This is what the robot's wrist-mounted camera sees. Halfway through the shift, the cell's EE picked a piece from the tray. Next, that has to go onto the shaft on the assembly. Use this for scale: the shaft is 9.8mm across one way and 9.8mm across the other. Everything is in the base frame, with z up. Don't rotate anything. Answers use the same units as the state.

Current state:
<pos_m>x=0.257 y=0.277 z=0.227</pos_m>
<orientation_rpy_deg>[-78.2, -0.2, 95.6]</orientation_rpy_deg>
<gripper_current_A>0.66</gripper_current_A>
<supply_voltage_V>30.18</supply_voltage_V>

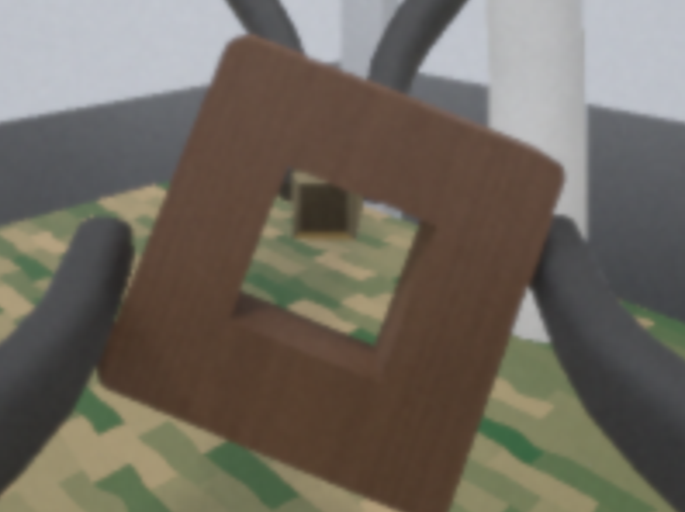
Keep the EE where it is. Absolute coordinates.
x=0.257 y=0.277 z=0.227
